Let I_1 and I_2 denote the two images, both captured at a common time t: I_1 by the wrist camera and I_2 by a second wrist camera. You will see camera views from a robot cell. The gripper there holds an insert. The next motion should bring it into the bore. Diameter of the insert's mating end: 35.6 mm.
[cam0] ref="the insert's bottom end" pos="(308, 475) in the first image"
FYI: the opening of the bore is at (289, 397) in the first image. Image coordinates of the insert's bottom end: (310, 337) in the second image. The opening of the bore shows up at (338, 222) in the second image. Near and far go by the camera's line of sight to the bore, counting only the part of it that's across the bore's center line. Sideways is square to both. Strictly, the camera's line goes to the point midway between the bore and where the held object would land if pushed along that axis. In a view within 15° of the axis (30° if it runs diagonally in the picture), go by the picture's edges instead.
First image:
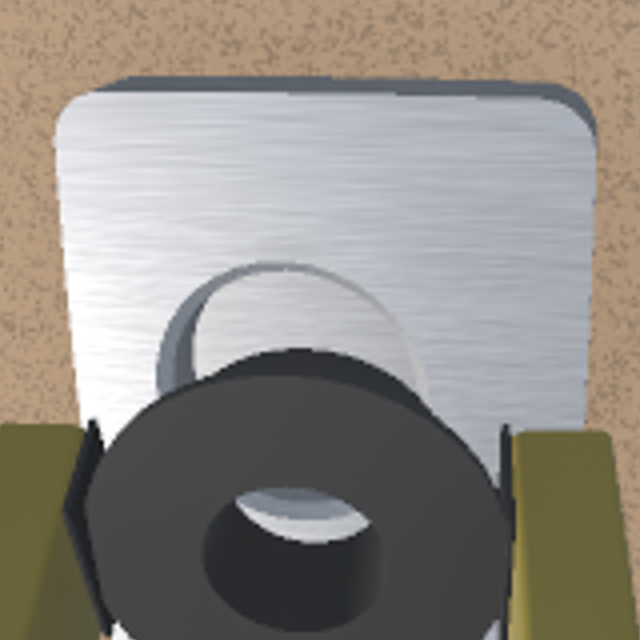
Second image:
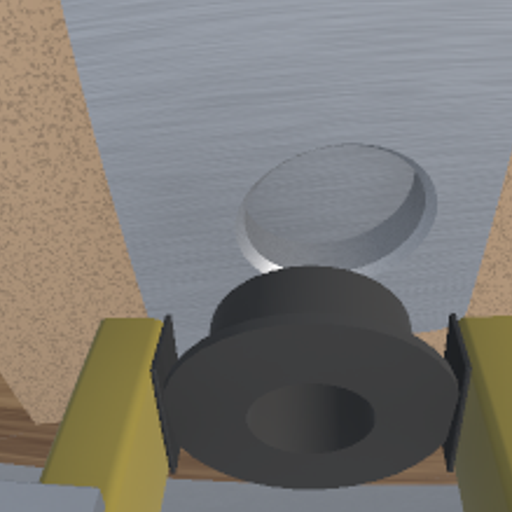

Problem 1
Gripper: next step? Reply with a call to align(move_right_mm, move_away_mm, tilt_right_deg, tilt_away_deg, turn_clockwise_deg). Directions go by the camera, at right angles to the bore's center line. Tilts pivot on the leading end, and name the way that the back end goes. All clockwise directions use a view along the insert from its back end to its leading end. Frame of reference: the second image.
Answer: align(9.2, 0.0, 7, 7, 0)
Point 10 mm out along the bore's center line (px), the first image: (270, 426)
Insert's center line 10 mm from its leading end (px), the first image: (300, 523)
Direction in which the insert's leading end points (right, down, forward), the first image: [0.00, -0.39, 0.92]
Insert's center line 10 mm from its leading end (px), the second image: (311, 383)
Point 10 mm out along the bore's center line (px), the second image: (346, 260)
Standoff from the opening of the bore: 25.5 mm
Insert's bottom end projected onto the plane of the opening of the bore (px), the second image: (292, 231)
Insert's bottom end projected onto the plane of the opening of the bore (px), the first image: (351, 393)
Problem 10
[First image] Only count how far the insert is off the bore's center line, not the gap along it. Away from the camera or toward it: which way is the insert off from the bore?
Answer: toward
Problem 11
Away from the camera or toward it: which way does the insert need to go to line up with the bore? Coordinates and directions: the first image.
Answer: away
